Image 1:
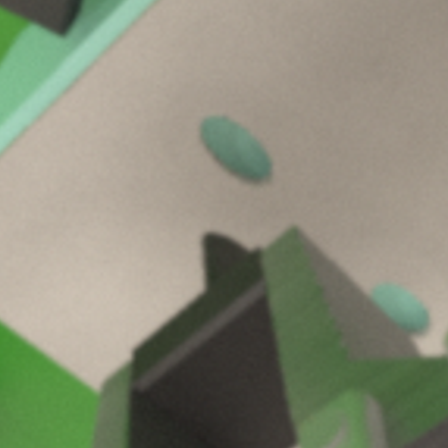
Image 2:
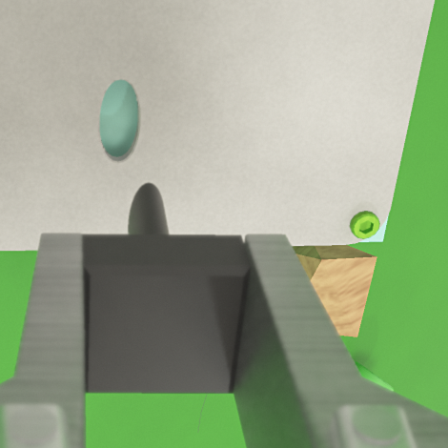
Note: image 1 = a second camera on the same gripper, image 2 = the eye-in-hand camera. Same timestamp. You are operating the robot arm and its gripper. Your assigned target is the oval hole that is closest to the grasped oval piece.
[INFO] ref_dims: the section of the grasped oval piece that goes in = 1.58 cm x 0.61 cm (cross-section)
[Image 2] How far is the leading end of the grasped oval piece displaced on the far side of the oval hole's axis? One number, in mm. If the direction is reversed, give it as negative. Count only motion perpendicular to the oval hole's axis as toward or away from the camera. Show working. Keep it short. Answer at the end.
Image 2: tip at (146, 224), oval hole at (119, 122)
Image 1: tip at (239, 267), oval hole at (237, 151)
Let g be the gap along the axis, d the offset away from image 2's camera, and s the offset to the right in image 2
s ≈ 0.1 mm
In image 2 it looks 17.5 mm out along the axis: 0.37 g + 0.93 d = 17.5
In image 1 it looks 17.0 mm out along the axis: 0.45 g - 0.58 d + 0.68 s = 17.0
Solving: g = 40.9 mm, d = 2.5 mm
Answer: 2.5
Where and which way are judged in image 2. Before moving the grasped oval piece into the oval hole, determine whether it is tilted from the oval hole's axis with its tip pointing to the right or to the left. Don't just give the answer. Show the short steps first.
Tip at (146, 224)
30 mm back along its center line: (162, 334)
If it were straight, that would be at (172, 326)
The difference has a component of 11.8 px to the left
At about 7.32 px/mm, that's 11.8 / 7.32 = 1.6 mm
Its rear end leans asin(1.6 / 30) = 3° that way, so its tip points to the right
Answer: Right
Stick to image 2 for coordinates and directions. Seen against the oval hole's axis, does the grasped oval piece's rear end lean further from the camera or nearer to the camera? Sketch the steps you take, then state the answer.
If it were straight, the grasped oval piece would be seen about 29° from end-on
It's seen about 31° from end-on
Its rear end leans 31 - 29 = 2° further from the camera, so its tip points nearer to the camera
Answer: Further
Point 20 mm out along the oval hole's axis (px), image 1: (244, 205)
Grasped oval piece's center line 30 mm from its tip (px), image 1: (256, 388)
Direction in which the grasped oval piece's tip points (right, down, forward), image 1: [-0.01, -0.54, 0.84]
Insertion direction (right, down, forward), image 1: [-0.01, -0.59, 0.81]
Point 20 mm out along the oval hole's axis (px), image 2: (129, 160)
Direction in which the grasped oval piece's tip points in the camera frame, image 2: [-0.01, -0.54, 0.84]
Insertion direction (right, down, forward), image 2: [-0.06, -0.50, 0.87]
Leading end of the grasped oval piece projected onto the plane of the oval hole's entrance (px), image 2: (123, 133)
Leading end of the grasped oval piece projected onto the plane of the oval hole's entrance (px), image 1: (224, 145)
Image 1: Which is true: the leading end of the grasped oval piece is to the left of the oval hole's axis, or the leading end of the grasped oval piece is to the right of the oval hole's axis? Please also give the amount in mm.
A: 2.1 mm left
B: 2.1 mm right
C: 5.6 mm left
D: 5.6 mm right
A
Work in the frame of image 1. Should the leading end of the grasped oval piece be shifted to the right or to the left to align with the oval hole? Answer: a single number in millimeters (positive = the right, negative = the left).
2.1
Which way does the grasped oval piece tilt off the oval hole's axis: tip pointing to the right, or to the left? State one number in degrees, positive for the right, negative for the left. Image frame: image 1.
-1
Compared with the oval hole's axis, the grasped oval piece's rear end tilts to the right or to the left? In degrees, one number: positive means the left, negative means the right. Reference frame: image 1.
-1
